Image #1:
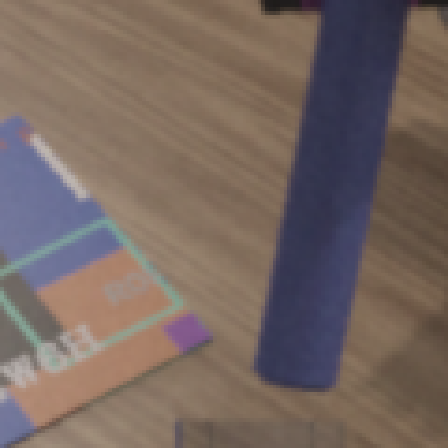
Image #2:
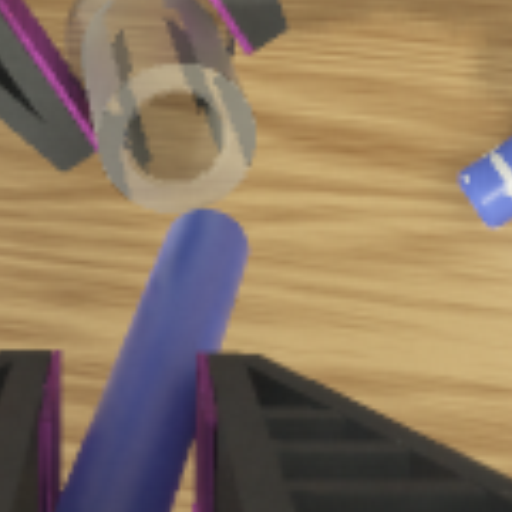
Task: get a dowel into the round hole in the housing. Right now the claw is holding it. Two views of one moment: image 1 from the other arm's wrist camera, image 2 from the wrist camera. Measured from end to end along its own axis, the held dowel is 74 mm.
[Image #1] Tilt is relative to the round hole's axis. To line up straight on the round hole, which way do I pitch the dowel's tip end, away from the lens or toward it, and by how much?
Toward the lens, 8°

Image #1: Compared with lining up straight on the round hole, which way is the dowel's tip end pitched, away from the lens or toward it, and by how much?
Away from the lens, 8°

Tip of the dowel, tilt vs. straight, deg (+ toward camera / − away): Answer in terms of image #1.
-8°

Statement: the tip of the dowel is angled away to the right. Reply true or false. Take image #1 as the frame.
false

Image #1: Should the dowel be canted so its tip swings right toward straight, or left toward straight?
Right

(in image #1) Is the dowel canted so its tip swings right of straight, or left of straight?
Left

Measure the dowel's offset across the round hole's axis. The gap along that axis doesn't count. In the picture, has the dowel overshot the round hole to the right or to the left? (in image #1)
It has overshot to the right.

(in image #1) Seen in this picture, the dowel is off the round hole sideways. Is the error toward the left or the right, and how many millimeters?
Toward the right, 3 mm

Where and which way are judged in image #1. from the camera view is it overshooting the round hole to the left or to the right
to the right

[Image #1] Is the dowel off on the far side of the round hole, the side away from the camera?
Yes

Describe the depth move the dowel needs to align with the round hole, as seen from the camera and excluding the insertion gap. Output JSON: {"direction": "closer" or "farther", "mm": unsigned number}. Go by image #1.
{"direction": "closer", "mm": 10}

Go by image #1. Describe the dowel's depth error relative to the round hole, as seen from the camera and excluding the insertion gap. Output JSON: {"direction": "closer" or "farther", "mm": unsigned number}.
{"direction": "farther", "mm": 10}
